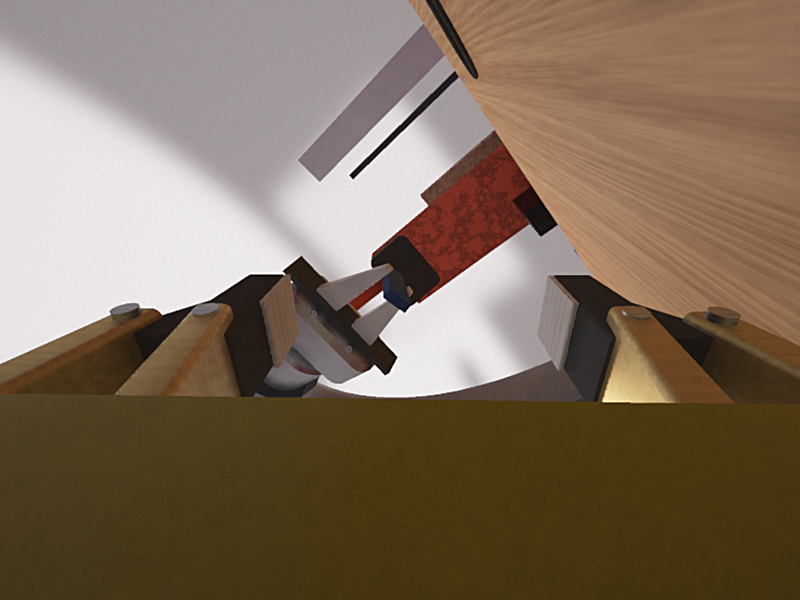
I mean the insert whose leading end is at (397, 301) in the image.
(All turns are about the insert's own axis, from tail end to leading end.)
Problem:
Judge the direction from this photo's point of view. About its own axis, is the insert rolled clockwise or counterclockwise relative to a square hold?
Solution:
Counterclockwise
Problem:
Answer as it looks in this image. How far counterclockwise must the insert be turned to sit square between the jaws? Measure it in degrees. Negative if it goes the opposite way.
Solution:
-12
